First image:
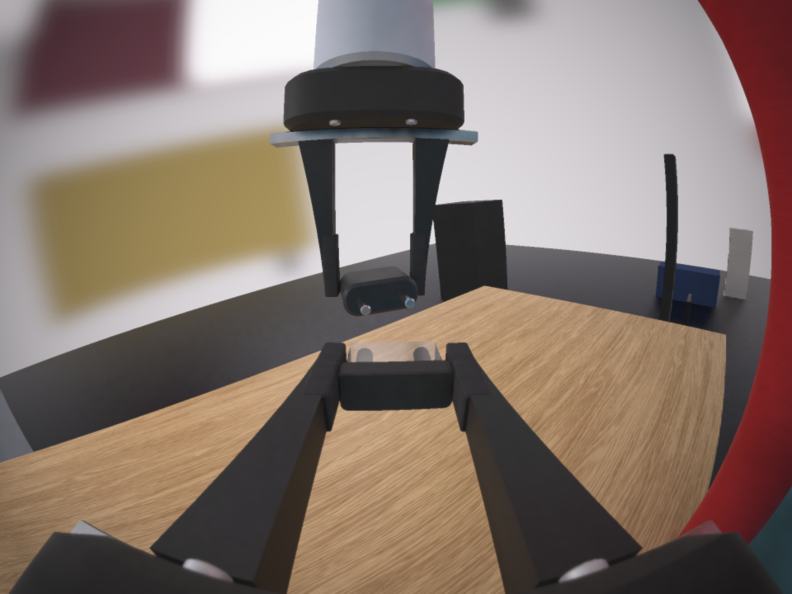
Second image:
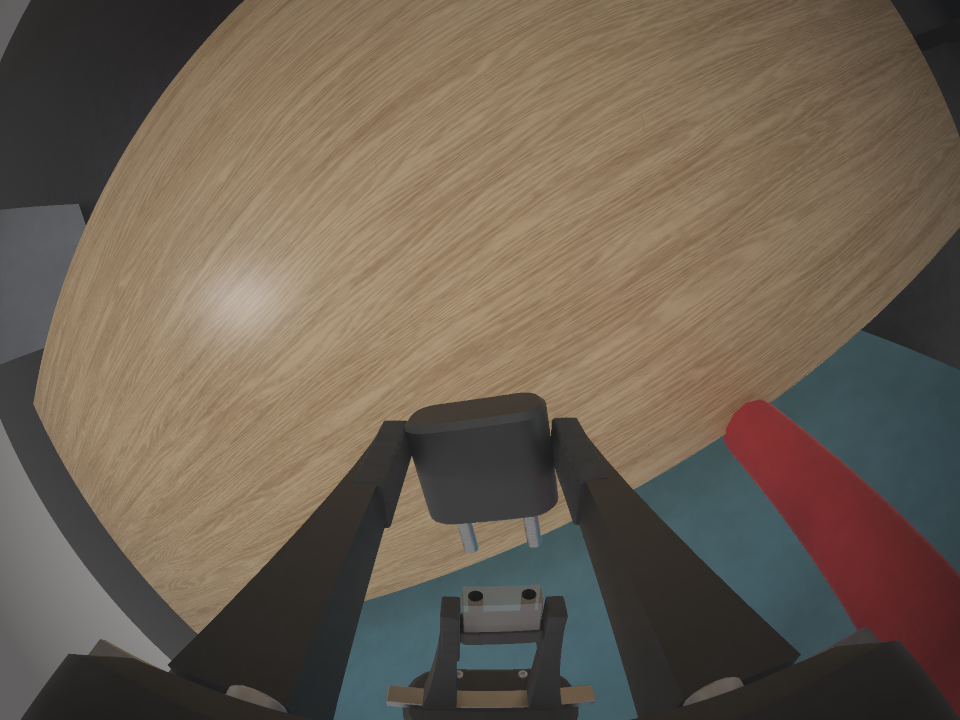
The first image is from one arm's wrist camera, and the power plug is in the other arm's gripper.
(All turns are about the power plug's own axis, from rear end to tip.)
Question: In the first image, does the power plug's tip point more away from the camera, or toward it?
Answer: Toward
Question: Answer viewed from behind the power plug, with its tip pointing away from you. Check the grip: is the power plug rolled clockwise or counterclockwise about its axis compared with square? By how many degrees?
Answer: 6 deg clockwise
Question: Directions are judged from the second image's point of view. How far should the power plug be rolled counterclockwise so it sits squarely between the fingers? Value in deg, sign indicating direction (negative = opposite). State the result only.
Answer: 6
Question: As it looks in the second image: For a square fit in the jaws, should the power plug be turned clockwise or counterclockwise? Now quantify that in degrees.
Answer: 6 deg counterclockwise
